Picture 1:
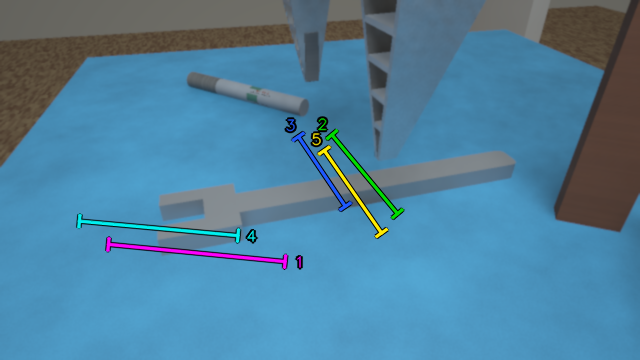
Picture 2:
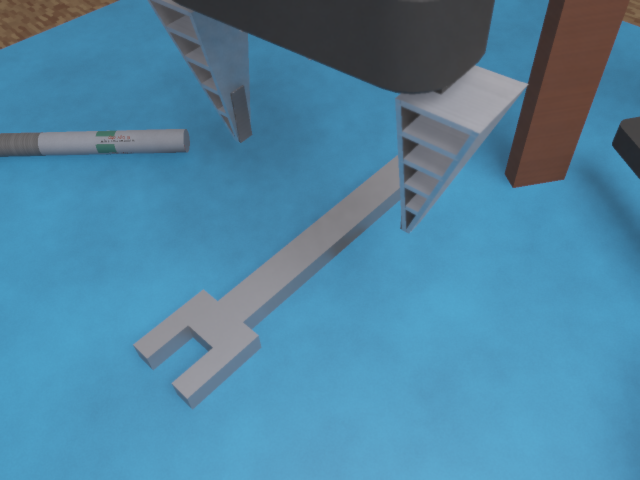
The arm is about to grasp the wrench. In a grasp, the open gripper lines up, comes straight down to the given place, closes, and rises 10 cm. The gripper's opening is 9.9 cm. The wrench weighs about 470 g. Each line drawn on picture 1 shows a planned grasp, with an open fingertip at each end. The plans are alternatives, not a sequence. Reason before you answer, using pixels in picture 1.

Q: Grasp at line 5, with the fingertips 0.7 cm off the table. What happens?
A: Open fingertips: (324, 150) and (381, 233)
Way in: clear.
The fingers overlap it by 0.4 cm from their tips.
Width at the pads: 1.9 cm
Once gripped, the pads press on it head-on.
Weight: about 470 g
Center of mass: (335, 193), 1.1 cm horizontally from the middle of where it's gripped
The pads can hold that.
Answer: It's held firmly, and lifts cleanly.

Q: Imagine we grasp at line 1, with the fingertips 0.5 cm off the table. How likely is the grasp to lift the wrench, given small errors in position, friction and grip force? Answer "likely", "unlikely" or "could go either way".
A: Open fingertips: (108, 244) and (285, 261)
Way in: clear.
The fingers overlap it by 0.6 cm from their tips.
They meet a corner or a slope.
That's too steep for friction to hold.
Answer: unlikely
